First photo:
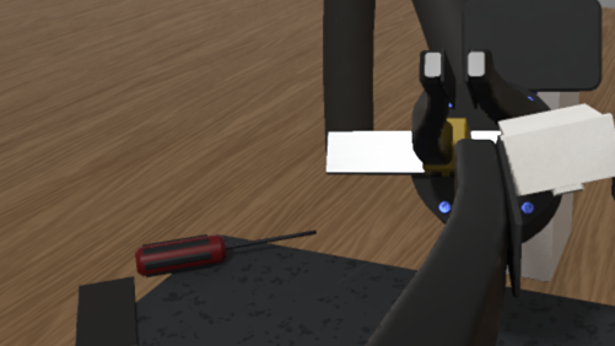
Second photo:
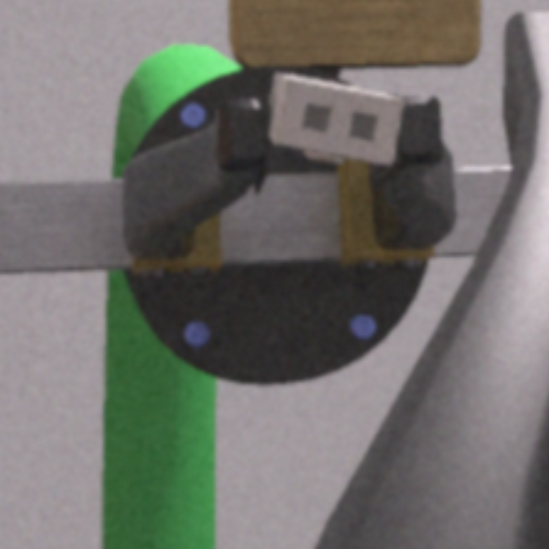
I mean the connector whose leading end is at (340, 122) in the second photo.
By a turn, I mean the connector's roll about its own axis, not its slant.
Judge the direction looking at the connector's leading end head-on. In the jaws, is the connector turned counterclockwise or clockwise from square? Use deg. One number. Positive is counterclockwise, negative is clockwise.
-12
